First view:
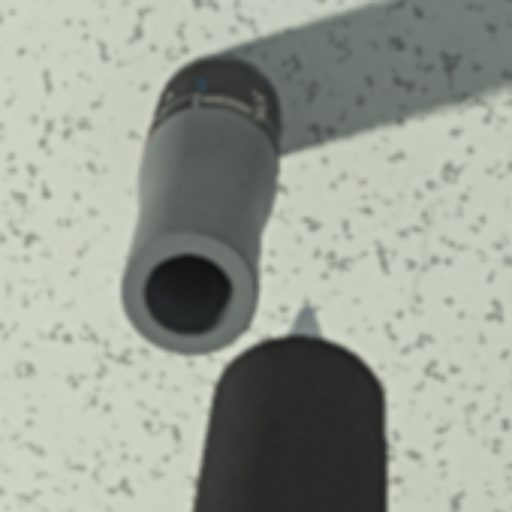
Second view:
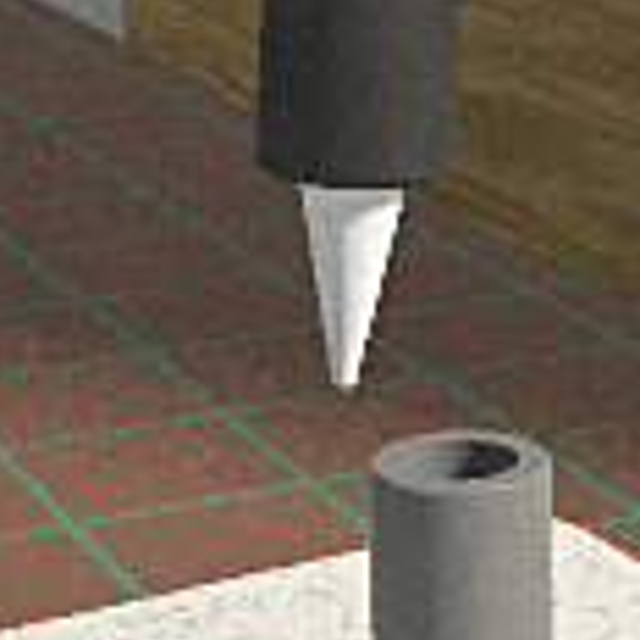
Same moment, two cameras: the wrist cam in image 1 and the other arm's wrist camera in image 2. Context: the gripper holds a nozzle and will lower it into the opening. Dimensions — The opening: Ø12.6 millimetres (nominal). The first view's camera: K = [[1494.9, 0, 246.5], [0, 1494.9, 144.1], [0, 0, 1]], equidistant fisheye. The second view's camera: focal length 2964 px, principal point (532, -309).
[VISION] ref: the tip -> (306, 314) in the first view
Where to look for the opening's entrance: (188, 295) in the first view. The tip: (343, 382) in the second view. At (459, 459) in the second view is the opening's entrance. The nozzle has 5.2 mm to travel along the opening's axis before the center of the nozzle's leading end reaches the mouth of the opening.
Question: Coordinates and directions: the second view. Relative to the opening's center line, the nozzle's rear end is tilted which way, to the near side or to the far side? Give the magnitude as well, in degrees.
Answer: far side, 1°
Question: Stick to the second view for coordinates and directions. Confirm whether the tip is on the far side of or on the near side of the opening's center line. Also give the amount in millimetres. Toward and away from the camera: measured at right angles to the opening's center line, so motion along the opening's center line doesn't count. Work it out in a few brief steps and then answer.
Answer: The second view: tip at (343, 382), opening at (459, 459)
The first view: tip at (306, 314), opening at (188, 295)
Let g be the gap along the axis, d the offset away from the second view's camera, and s the offset to the right in the second view
s ≈ -12.1 mm
In the second view it looks 8.3 mm out along the axis: 0.95 g + 0.32 d + 0.01 s = 8.3
In the first view it looks 16.0 mm across the axis (right is positive): 0.77 d - 0.64 s = 16.0
Solving: g = 5.3 mm, d = 10.7 mm
So: far side, 10.7 mm
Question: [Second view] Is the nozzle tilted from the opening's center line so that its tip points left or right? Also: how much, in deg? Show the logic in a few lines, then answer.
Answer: Tip at (343, 382)
30 mm back along its center line: (356, 105)
If it were straight, that would be at (336, 106)
The difference has a component of 19.4 px right
At about 9.34 px/mm, that's 19.4 / 9.34 = 2.1 mm
Its rear end leans asin(2.1 / 30) = 4° that way, so its tip points left
So: left, 4°
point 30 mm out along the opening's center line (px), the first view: (171, 400)
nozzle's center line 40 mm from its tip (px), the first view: (292, 487)
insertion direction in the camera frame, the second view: [0.02, 1.00, 0.08]
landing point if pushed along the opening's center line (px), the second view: (344, 430)
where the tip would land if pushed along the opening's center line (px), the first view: (306, 298)
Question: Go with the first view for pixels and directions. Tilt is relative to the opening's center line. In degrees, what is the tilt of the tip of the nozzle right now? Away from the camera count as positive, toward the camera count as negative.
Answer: -4°
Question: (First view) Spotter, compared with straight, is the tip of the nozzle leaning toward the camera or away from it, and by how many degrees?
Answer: Toward the camera, 4°
